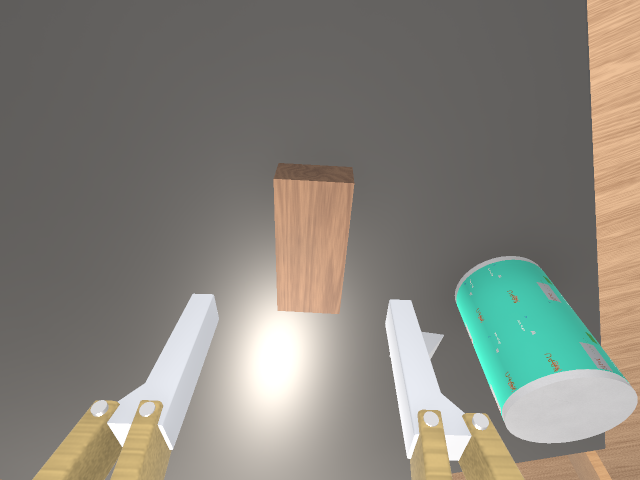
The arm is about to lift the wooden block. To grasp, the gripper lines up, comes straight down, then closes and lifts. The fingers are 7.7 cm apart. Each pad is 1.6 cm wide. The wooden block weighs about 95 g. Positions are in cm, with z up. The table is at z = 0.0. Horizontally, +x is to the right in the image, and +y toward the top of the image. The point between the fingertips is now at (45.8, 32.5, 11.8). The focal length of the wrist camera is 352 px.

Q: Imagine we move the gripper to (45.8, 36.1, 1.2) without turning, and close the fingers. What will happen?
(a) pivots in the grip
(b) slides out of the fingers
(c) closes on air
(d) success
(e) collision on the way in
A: c
